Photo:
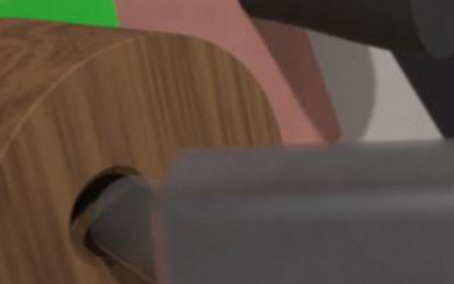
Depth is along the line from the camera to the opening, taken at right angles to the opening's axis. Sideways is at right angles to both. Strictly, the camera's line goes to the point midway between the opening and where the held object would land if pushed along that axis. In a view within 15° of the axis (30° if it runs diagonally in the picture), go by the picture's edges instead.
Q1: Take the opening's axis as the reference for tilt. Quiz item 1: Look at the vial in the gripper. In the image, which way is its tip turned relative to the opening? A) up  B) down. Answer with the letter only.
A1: A
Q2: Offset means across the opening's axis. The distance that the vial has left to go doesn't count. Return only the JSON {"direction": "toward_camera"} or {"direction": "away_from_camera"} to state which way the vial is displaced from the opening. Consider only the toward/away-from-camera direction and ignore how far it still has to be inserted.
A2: {"direction": "away_from_camera"}
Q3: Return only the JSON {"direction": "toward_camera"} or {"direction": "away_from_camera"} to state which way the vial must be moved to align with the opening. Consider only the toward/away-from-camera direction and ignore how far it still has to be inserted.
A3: {"direction": "toward_camera"}
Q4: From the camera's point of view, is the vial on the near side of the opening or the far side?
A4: The far side.
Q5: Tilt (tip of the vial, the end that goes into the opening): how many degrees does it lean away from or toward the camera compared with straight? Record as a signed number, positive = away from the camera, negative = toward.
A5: 6°
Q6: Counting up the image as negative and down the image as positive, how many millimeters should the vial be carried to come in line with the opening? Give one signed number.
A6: +1.3 mm
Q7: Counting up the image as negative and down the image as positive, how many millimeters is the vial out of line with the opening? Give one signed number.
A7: -1.3 mm
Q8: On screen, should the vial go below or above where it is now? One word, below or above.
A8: below
